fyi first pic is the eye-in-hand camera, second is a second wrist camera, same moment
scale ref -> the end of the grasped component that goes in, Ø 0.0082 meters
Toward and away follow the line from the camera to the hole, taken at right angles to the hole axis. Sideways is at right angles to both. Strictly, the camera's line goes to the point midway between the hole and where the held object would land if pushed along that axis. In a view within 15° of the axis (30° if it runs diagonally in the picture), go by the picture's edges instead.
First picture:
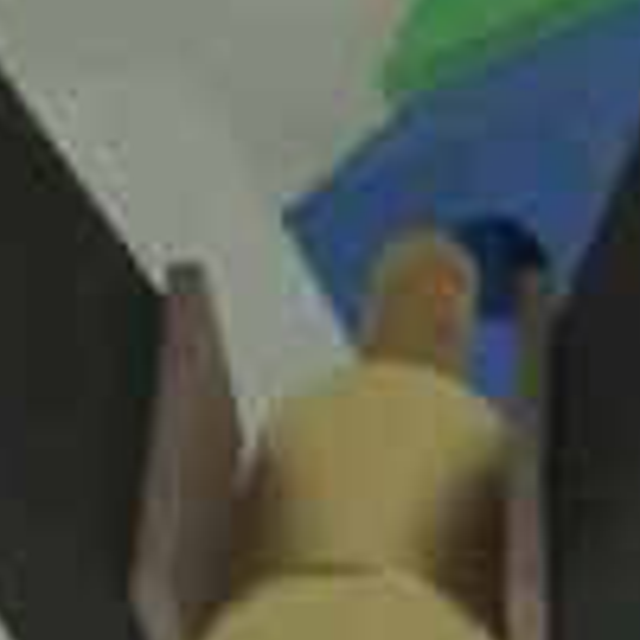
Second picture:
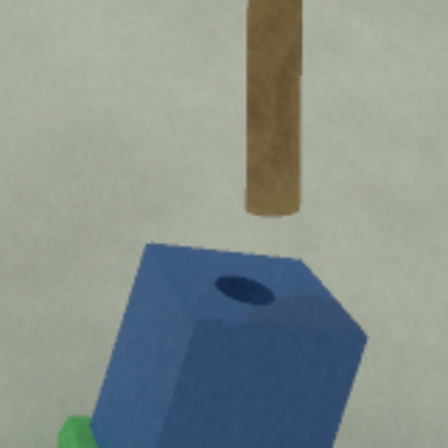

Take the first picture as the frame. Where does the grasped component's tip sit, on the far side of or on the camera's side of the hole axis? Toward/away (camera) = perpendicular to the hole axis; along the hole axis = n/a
camera's side
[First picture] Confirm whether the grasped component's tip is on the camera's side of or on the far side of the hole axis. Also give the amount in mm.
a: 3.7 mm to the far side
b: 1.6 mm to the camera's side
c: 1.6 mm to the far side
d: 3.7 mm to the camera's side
d
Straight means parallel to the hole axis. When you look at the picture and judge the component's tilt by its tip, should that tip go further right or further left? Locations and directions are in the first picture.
The tip should go further right.
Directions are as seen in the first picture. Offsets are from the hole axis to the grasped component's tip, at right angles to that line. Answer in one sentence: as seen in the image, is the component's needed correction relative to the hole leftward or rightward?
Its needed correction is rightward.
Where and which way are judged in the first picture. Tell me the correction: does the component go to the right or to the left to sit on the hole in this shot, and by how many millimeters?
To the right, 3.6 millimeters
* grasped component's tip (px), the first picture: (426, 281)
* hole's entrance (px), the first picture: (497, 269)
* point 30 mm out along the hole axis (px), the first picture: (363, 418)
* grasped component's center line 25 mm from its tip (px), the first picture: (400, 426)
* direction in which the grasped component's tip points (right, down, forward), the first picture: [0.00, -0.55, 0.84]
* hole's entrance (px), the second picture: (245, 290)
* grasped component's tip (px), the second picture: (273, 209)
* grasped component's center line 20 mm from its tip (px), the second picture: (274, 78)
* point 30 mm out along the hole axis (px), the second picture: (302, 110)
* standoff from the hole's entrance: 15.3 mm
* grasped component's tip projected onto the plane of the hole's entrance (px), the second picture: (243, 303)
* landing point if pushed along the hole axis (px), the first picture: (492, 212)
